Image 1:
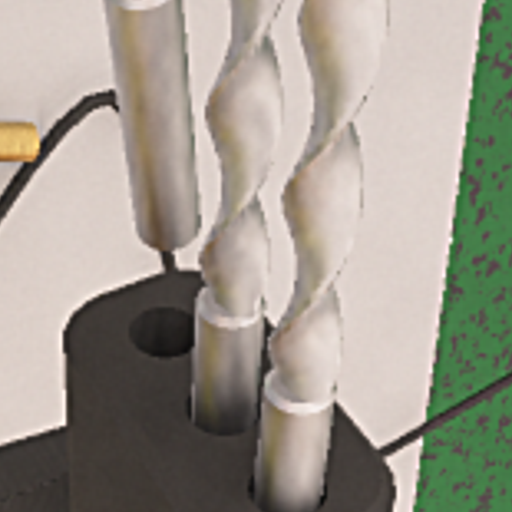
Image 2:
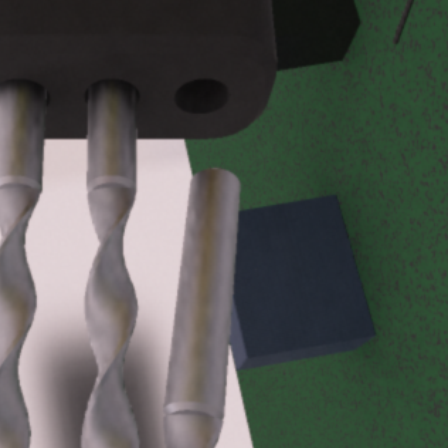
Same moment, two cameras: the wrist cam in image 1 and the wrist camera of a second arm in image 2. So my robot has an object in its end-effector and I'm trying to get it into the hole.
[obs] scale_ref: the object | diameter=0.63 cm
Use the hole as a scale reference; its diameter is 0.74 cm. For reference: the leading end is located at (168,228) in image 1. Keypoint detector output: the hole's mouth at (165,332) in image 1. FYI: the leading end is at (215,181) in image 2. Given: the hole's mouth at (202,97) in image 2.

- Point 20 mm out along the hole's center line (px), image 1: (168,175)
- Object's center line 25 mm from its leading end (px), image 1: (147,41)
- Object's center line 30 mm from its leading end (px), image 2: (195,398)
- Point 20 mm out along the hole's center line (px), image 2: (208,232)
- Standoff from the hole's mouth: 12.3 mm
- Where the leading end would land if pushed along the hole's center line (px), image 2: (210,101)
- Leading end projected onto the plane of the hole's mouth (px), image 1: (166,321)
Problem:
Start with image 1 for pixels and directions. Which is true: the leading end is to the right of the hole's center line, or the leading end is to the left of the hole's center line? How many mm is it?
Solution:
Right, 0.1 mm
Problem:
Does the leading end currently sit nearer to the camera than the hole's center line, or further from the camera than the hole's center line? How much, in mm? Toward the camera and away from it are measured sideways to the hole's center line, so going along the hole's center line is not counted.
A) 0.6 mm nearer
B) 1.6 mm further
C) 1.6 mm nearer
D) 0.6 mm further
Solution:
B
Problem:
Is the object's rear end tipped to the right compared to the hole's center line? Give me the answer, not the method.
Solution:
No
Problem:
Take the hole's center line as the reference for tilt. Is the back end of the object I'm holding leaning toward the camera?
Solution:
Yes.
